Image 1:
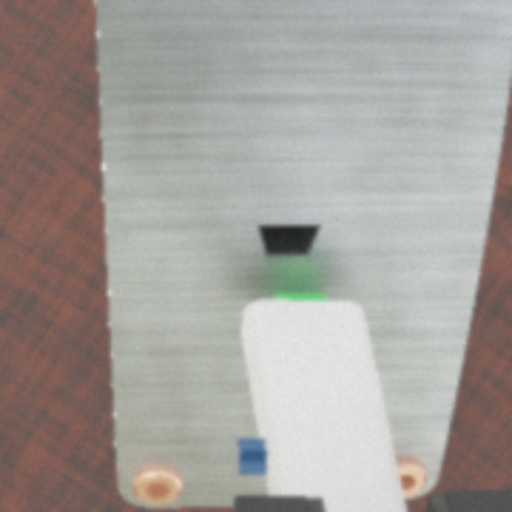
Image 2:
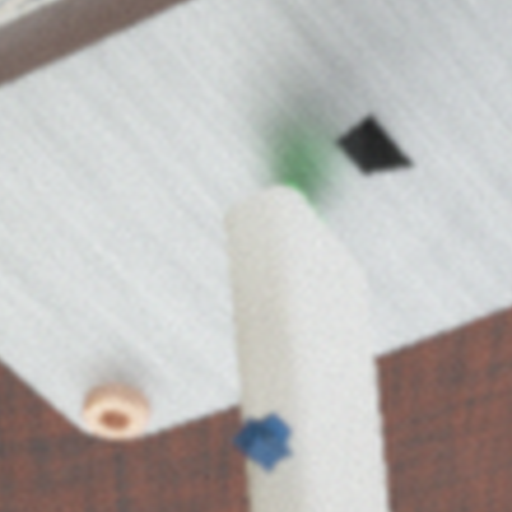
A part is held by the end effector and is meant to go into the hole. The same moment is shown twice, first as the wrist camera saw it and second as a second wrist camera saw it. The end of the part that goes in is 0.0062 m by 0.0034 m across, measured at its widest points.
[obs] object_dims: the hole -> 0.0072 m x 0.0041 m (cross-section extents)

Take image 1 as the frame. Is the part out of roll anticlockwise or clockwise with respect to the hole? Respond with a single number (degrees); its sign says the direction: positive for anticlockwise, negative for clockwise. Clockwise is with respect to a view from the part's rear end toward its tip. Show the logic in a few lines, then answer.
Across its tip, its midline runs from x=277, y=304 to x=319, y=305
Matched to the hole, that would run from x=277, y=305 to x=319, y=304
So it's rolled about 1° clockwise
Final answer: -1
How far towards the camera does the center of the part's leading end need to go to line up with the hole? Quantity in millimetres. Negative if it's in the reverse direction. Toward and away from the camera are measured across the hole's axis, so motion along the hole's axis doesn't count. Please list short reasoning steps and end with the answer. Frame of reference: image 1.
Image 1: tip at x=298, y=304, hole at x=288, y=240
Image 2: tip at x=290, y=205, hole at x=371, y=150
Let g be the gap along the axis, d the offset away from image 1's camera, and s the offset to the right in image 1
s ≈ -0.3 mm
In image 1 it looks 7.8 mm out along the axis: 0.55 g + 0.84 d = 7.8
In image 2 it looks -6.8 mm across the axis (right is positive): -0.74 d + 0.68 s = -6.8
Solving: g = 0.6 mm, d = 8.9 mm
Final answer: 8.9
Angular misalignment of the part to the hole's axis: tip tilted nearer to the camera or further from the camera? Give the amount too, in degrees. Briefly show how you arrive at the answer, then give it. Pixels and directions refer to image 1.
Tip at x=298, y=304
30 mm back along its center line: x=327, y=451
If it were straight, that would be at x=331, y=480
The difference has a component of 27.5 px nearer to the camera
At about 7.07 px/mm, that's 27.5 / 7.07 = 3.9 mm
Its rear end leans asin(3.9 / 30) = 7° that way, so its tip points further from the camera
Final answer: Further, 7°
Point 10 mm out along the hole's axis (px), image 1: x=298, y=290
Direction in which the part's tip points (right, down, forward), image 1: [0.03, -0.48, 0.88]
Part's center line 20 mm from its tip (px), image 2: x=308, y=381
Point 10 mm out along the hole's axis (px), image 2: x=372, y=241
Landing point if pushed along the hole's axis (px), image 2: x=290, y=199
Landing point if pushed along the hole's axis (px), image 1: x=297, y=301
